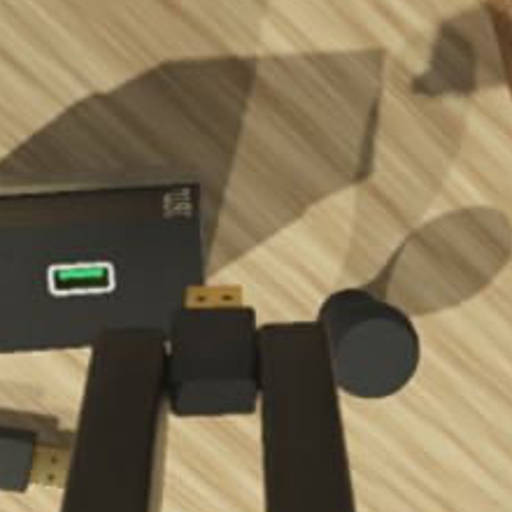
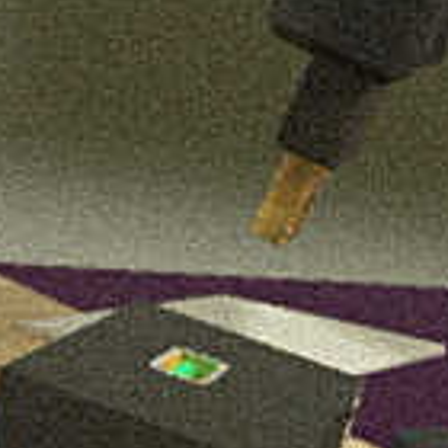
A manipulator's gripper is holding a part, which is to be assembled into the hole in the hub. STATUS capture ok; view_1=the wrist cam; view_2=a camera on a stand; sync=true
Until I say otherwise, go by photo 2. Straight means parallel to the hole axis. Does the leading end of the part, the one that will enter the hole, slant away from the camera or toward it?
away
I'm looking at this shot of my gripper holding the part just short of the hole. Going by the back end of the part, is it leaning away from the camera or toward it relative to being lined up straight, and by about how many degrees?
Toward the camera, 5.4°
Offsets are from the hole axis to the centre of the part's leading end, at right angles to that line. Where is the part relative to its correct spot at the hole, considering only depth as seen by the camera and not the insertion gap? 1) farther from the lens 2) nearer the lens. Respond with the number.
1
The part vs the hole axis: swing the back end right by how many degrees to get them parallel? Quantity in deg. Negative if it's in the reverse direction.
-7.9
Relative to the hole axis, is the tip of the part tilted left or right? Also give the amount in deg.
7.9° left
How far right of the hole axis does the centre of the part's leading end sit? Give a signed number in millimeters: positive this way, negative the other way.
5.0
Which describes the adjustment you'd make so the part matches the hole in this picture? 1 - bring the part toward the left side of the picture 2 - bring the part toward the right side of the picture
1
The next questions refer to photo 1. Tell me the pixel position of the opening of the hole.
(81, 278)
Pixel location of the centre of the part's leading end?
(214, 294)
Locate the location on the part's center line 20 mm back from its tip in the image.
(213, 344)
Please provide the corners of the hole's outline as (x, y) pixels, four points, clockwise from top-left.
(51, 269), (108, 265), (110, 287), (54, 291)
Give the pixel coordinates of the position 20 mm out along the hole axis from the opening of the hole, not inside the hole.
(75, 312)
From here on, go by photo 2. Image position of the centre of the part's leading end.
(274, 233)
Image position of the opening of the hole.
(190, 365)
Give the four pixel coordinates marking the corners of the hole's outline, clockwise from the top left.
(155, 366), (181, 349), (223, 365), (200, 382)
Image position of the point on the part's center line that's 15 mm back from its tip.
(324, 130)
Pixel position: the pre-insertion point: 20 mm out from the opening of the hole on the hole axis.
(241, 200)
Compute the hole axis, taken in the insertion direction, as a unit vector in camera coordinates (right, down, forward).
[-0.27, 0.95, 0.12]
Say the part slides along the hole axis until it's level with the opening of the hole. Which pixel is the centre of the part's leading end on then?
(244, 331)
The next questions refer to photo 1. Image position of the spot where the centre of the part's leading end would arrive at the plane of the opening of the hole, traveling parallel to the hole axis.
(211, 272)
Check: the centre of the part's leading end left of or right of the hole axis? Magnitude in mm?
29.5 mm right
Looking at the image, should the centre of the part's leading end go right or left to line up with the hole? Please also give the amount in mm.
29.5 mm left
